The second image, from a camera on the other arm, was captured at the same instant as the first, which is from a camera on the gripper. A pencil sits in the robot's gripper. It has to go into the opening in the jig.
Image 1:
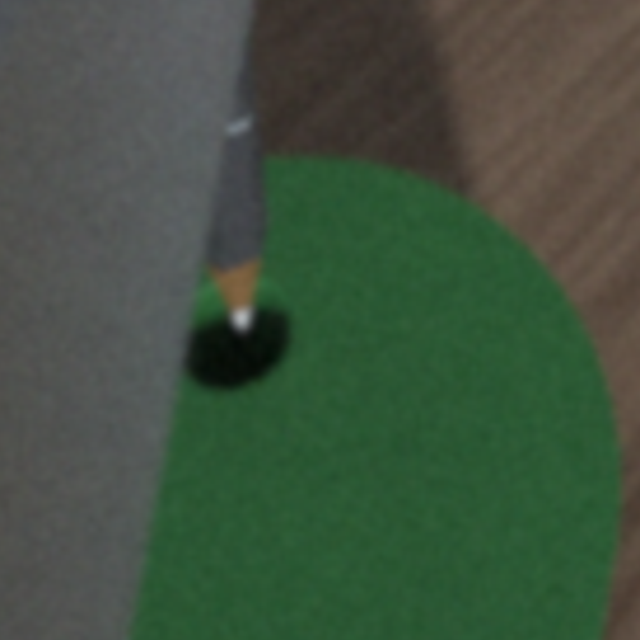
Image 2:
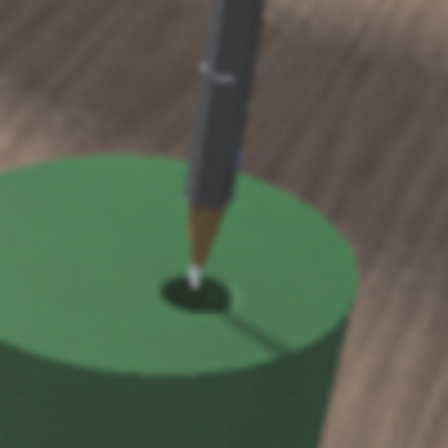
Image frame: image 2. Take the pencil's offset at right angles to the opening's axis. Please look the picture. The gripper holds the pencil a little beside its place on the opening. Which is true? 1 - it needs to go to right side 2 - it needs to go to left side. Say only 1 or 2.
1
